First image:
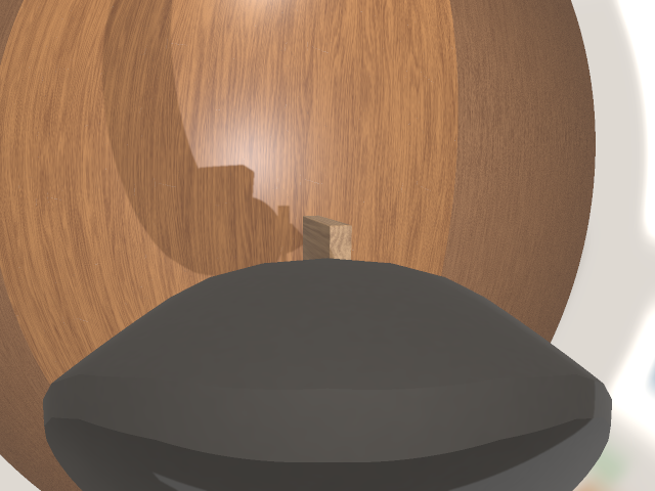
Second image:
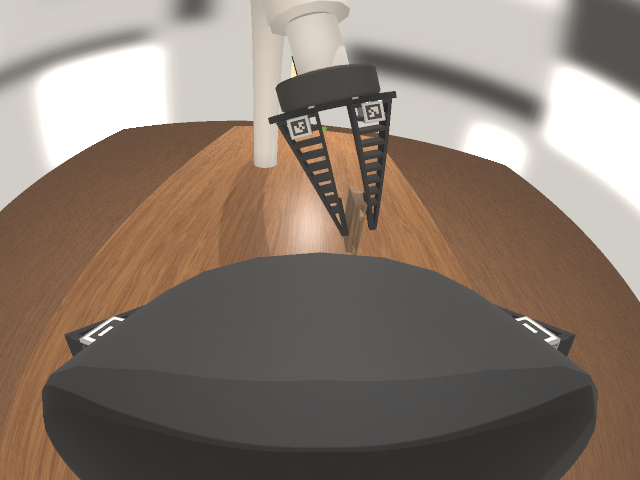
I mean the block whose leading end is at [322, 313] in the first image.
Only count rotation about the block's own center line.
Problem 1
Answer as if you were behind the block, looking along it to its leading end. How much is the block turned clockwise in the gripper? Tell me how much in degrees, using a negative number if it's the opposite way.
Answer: -19.4
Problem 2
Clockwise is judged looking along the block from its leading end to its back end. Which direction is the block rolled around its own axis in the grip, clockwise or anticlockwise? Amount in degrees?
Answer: Clockwise, 19.4°
